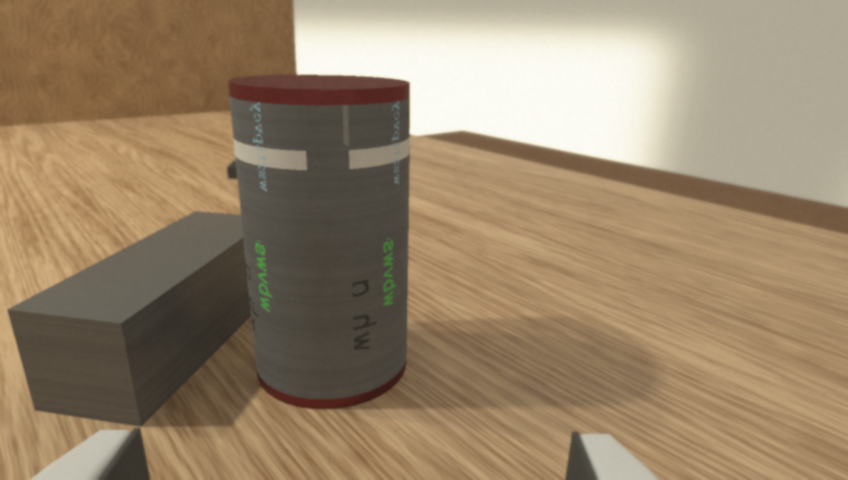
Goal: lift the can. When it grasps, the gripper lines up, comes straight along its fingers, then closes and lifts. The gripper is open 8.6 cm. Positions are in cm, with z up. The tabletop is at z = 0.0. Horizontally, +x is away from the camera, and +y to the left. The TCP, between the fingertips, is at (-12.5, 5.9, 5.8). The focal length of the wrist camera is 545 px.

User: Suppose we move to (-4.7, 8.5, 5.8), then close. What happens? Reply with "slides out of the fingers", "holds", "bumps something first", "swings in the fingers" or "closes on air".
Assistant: closes on air
